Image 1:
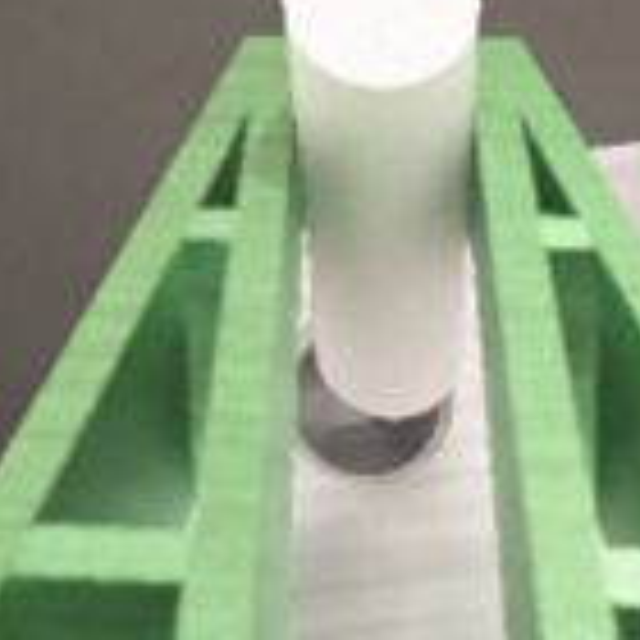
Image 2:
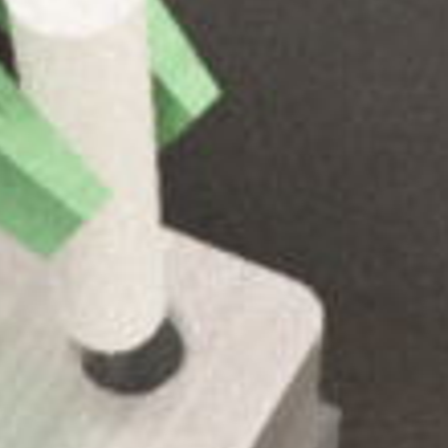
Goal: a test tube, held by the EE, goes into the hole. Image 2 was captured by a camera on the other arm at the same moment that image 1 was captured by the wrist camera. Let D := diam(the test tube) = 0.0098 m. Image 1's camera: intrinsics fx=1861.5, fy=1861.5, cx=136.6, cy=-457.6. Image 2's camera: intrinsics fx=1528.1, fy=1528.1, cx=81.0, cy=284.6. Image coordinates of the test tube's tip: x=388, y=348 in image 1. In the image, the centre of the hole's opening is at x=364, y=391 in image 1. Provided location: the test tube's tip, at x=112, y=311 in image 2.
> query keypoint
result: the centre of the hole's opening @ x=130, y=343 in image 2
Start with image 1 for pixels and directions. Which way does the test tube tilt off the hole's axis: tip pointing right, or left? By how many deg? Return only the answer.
0 degrees
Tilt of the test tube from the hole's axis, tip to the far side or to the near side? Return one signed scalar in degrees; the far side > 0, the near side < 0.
0
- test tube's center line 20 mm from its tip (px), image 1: x=385, y=198
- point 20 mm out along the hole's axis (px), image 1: x=361, y=254
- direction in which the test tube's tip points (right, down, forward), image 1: [0.10, 0.74, 0.67]
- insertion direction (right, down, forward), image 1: [0.09, 0.73, 0.68]
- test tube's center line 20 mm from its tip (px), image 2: x=96, y=172
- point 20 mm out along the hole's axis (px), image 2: x=114, y=215
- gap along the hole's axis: 7 mm
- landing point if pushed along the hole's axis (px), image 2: x=117, y=354
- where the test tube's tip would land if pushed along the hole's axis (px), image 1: x=389, y=394
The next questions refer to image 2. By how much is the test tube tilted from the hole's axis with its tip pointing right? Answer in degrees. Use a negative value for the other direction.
-1
